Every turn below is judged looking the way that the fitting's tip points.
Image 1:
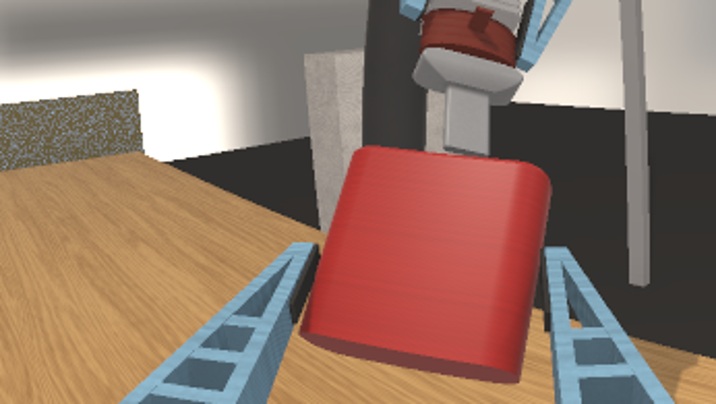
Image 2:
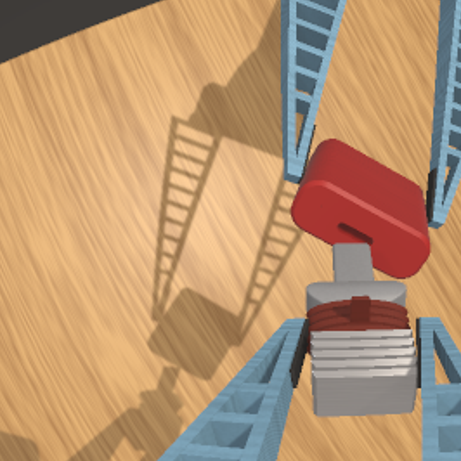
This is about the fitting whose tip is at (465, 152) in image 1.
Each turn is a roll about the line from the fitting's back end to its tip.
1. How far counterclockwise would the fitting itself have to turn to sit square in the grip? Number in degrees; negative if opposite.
7
